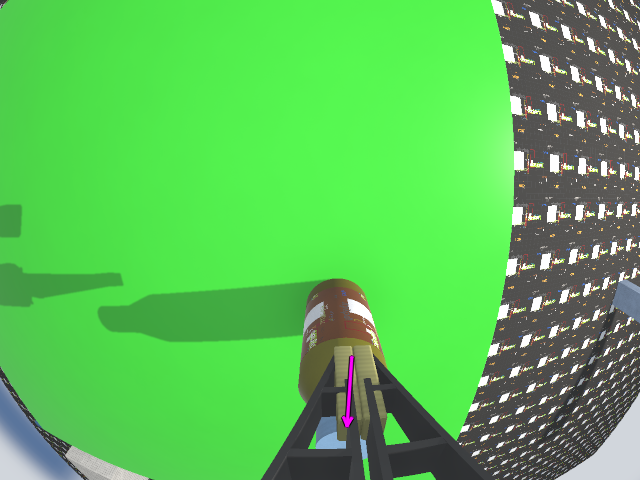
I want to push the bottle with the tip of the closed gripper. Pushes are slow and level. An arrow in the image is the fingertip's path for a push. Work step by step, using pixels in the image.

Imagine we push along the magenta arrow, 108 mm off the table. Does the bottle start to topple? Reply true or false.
Center of mass: [340, 348]
Path: [351, 357] to [347, 425]
The push is 108 mm up, and the edge of the base is 24 mm past the center of mass.
Tipping takes table friction over about 0.2, and most tables have more.
Answer: true
